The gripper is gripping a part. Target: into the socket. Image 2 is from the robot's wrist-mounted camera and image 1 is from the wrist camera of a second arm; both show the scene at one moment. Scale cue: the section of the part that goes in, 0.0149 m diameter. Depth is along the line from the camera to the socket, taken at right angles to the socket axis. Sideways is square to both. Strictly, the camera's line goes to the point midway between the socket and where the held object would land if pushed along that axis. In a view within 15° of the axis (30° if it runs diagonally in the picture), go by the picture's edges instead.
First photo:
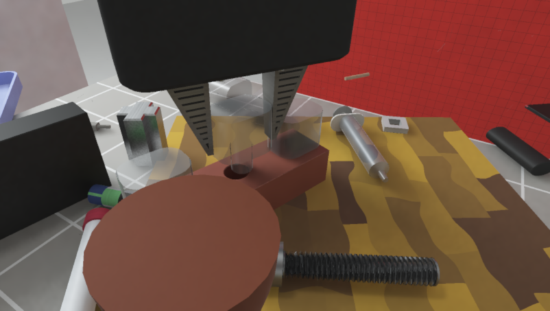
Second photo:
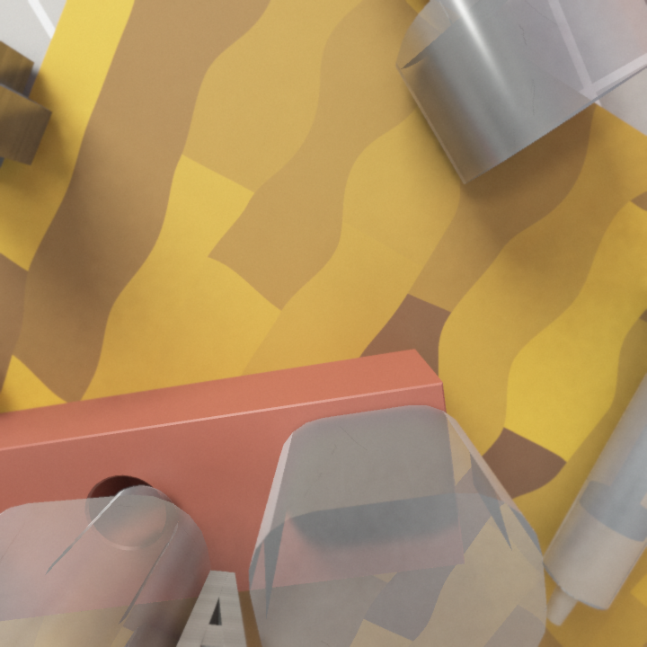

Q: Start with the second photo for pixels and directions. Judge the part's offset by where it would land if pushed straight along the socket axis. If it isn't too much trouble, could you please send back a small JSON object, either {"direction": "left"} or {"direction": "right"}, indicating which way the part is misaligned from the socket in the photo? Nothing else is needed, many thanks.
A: {"direction": "right"}

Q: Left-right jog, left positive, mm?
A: 3 mm

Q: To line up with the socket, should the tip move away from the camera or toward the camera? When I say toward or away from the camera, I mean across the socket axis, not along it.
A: Away

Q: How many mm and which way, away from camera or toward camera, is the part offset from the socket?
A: 3 mm toward the camera.

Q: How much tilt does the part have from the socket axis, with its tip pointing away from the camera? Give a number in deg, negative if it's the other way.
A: 0

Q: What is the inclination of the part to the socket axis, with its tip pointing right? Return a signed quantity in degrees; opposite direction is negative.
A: 0

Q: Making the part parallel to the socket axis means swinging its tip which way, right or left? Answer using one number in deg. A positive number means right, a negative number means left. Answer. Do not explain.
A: 0
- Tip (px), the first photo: (242, 167)
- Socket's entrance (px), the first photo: (236, 171)
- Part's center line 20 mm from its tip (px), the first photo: (241, 143)
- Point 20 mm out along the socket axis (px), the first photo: (234, 147)
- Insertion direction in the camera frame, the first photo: [-0.01, 0.82, 0.58]
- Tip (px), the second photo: (144, 516)
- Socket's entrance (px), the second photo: (126, 513)
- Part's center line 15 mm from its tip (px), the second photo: (104, 570)
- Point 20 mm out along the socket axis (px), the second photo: (63, 589)
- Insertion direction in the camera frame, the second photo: [0.03, -0.18, 0.98]
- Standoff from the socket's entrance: 0.001 m
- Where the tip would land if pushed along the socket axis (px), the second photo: (147, 512)
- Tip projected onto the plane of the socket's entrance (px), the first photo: (242, 169)

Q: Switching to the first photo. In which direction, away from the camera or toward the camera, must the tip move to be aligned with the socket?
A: Toward

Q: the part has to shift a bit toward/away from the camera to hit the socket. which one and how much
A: toward, 2 mm
